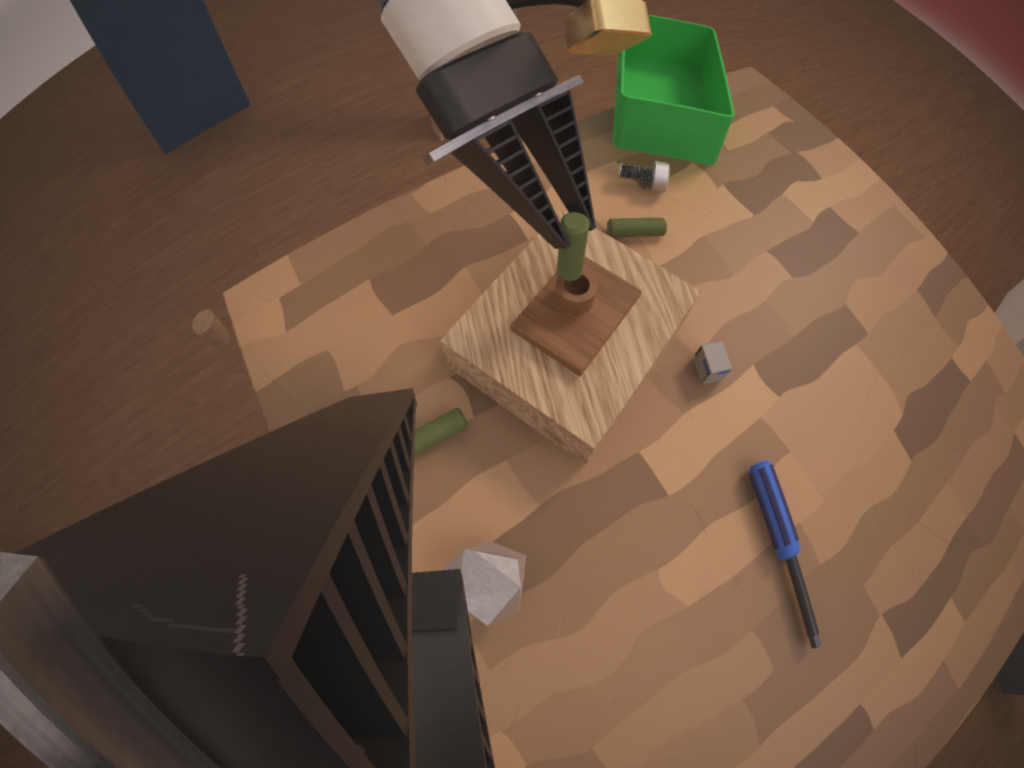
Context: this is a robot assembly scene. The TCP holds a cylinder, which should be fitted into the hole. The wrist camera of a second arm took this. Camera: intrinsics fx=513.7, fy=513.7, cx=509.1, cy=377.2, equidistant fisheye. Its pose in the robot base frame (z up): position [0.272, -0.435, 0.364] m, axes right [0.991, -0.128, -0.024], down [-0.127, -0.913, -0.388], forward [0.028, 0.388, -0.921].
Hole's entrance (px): (576, 284)
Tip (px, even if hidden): (569, 271)
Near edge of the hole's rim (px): (575, 295)
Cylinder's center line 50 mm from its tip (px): (574, 224)
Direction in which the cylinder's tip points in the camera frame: [0.03, 0.38, 0.92]
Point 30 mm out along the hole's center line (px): (581, 258)
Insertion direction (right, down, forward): [0.02, 0.39, 0.92]
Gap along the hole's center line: 5.0 mm
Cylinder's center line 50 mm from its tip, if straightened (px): (575, 224)
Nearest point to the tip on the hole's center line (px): (577, 280)
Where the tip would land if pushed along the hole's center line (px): (568, 276)
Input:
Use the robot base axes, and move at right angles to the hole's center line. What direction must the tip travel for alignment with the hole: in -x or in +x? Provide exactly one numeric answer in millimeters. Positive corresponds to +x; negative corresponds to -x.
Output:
+4.2
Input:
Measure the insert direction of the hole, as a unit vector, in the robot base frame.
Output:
[0.00, 0.00, -1.00]
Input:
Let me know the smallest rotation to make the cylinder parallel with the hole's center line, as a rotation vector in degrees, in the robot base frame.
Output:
[0, 1, 0]
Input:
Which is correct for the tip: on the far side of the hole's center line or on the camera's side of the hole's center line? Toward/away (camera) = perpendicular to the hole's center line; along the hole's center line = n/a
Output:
Far side
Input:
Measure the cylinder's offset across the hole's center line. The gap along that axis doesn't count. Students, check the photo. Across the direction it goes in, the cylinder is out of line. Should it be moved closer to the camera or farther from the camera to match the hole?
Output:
Closer
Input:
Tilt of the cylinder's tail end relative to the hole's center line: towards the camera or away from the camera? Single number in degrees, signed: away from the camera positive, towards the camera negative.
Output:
0
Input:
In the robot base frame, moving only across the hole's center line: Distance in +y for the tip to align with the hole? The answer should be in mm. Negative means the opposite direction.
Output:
-7.2
